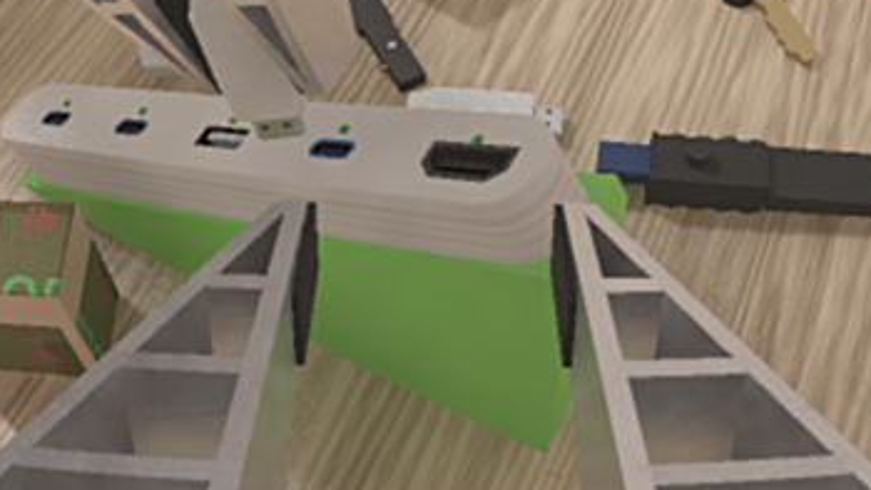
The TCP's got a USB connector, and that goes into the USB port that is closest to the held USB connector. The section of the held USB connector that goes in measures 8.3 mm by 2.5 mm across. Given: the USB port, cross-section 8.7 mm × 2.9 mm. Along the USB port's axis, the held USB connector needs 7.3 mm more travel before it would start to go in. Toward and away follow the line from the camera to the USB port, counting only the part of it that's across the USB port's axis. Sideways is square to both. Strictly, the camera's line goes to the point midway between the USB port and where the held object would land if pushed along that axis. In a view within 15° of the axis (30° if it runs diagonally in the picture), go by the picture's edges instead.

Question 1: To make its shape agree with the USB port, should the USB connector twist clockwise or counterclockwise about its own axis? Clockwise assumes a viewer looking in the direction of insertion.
clockwise

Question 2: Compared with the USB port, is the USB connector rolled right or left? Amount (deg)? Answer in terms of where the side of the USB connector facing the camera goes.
right, 29 degrees

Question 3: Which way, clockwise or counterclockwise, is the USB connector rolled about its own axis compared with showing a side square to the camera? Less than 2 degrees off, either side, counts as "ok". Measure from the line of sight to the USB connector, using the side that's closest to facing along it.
clockwise

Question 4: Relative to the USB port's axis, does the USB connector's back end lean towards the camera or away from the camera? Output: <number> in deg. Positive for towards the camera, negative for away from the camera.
16

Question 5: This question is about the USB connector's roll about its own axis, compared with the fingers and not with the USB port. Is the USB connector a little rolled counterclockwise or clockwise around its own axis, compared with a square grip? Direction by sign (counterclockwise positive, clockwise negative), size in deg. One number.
26
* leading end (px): [282, 133]
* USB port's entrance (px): [331, 148]
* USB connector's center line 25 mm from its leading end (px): [238, 28]
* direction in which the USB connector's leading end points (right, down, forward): [0.18, 0.71, 0.69]
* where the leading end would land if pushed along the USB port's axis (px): [304, 163]
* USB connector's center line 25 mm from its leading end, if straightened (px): [200, 21]
